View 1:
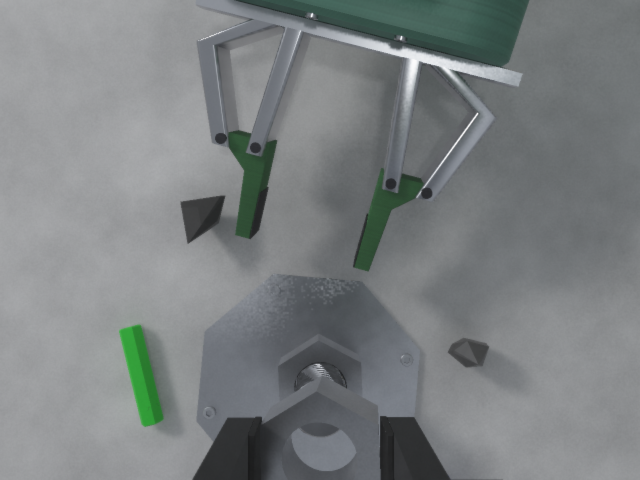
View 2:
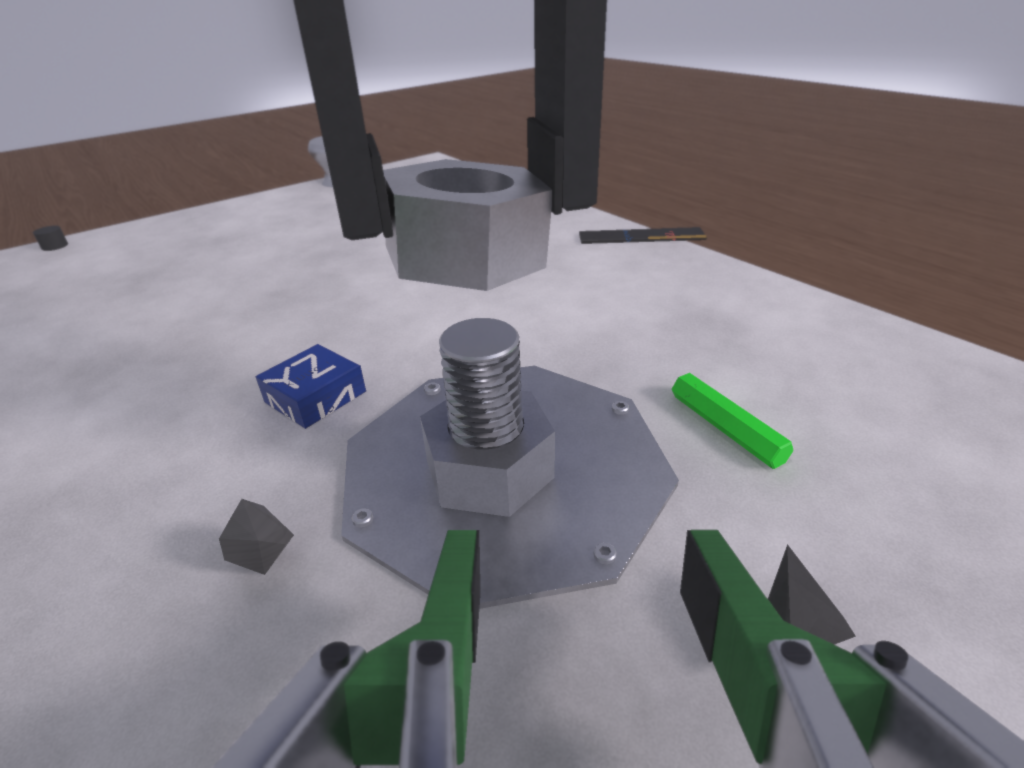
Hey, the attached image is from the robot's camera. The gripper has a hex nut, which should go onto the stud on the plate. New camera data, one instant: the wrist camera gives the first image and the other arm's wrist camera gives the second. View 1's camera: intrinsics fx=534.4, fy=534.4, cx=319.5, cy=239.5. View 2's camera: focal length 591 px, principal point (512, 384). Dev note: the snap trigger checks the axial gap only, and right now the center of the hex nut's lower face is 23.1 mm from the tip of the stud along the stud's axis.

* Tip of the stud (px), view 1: (320, 409)
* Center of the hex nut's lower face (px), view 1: (325, 437)
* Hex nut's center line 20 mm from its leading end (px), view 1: (319, 460)
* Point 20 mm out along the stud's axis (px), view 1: (320, 425)
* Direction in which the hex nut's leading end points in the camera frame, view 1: [0.10, 0.00, 0.99]
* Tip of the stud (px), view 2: (478, 336)
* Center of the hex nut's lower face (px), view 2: (464, 257)
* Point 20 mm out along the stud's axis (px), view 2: (473, 272)
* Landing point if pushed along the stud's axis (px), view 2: (470, 332)
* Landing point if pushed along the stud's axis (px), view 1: (324, 417)
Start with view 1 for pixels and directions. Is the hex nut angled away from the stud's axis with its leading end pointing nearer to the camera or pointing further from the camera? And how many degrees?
Nearer, 1 deg
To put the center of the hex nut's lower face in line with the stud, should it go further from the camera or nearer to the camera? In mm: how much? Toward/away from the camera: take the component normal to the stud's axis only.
Nearer, 3.1 mm
